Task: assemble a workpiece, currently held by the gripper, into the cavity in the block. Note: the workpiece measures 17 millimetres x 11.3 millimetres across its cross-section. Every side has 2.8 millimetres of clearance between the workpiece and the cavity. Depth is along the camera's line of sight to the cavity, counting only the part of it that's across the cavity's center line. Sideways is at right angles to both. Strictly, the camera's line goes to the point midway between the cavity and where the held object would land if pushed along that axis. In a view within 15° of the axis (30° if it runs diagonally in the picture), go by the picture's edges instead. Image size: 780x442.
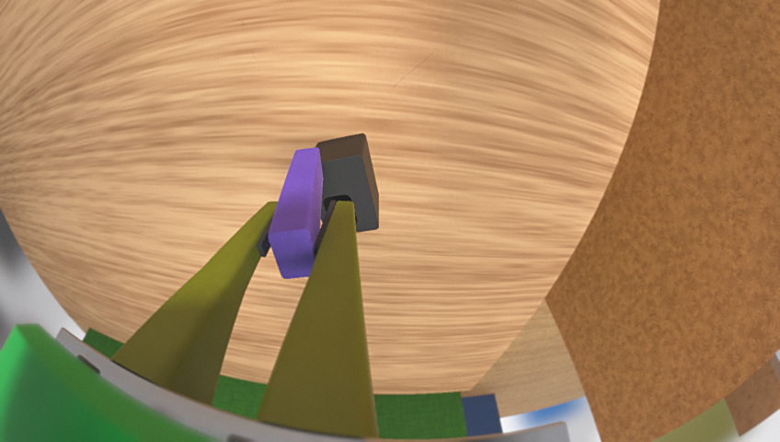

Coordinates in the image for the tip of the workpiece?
(309, 165)

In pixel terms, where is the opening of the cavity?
(340, 212)

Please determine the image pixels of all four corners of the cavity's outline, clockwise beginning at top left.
(321, 198), (349, 193), (358, 224), (332, 229)

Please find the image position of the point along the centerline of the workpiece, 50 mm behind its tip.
(298, 228)

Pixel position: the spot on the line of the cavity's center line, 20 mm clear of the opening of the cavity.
(336, 232)

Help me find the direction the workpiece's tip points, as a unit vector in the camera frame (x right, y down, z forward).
[-0.18, -0.56, 0.80]

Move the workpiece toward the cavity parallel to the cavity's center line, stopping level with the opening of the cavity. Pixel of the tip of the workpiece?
(318, 148)

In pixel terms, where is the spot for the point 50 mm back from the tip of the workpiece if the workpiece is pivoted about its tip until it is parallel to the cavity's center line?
(277, 233)

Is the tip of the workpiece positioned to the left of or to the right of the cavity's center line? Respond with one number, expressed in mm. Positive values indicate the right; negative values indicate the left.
-23

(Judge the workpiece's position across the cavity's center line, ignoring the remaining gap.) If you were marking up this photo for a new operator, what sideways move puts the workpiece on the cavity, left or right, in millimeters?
Right, 23 mm

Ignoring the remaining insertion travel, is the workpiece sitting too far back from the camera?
No.

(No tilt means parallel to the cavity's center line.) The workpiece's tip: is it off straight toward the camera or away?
Away, by 4°.

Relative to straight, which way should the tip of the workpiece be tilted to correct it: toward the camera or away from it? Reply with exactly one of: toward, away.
toward

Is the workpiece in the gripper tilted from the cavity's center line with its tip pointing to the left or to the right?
Left

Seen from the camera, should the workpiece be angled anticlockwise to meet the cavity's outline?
Yes
